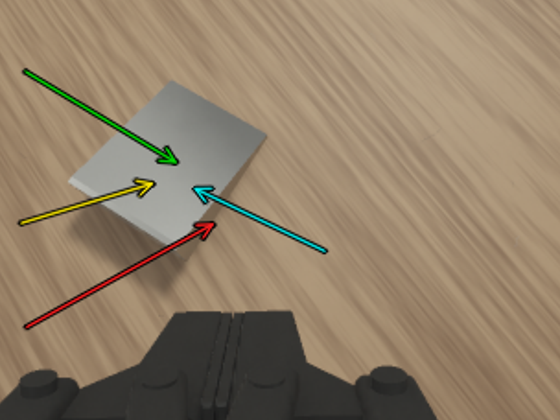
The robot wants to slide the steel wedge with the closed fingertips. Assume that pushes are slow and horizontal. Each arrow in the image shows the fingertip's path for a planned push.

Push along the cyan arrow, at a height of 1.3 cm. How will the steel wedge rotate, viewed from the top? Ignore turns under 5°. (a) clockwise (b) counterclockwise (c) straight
c
